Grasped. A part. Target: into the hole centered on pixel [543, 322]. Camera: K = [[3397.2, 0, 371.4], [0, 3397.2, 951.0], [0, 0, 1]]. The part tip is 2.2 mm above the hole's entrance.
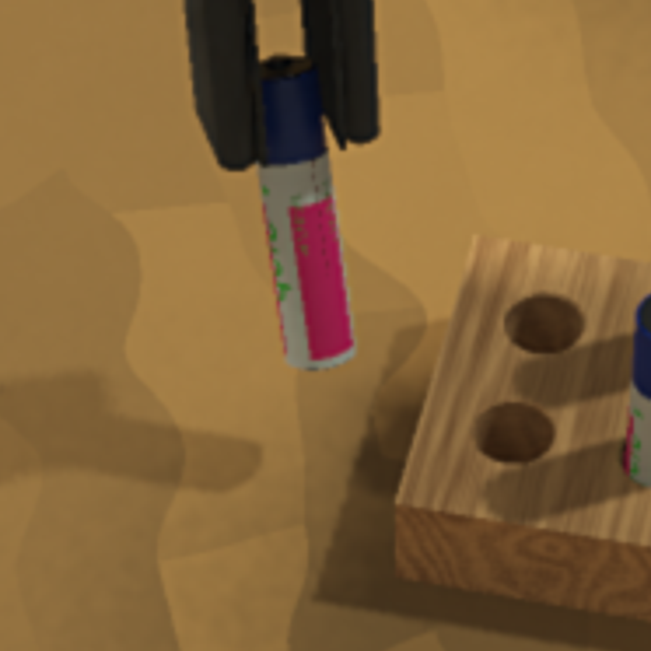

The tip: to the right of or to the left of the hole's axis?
Left
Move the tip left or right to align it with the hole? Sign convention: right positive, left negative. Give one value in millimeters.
33.0
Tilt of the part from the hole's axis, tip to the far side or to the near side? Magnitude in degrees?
24° to the near side
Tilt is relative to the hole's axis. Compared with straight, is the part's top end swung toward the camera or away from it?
The top end is swung away from the camera.
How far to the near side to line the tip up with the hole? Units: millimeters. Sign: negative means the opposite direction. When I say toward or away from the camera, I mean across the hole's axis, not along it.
-8.8
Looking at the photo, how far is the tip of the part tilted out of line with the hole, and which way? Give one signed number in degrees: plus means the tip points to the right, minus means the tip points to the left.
7°
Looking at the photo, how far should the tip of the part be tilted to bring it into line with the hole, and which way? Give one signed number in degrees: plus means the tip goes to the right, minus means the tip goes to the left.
-7°
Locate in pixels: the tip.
(321, 357)
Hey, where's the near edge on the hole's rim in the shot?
(544, 352)
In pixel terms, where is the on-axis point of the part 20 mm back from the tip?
(302, 228)
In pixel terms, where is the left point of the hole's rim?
(503, 322)
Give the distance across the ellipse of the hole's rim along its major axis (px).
80
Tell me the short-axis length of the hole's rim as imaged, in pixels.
59
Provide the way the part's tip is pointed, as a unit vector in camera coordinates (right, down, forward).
[0.13, 0.84, 0.54]
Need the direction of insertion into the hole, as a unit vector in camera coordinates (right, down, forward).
[0.01, 0.54, 0.84]
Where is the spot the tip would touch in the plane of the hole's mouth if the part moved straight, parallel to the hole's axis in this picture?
(321, 367)
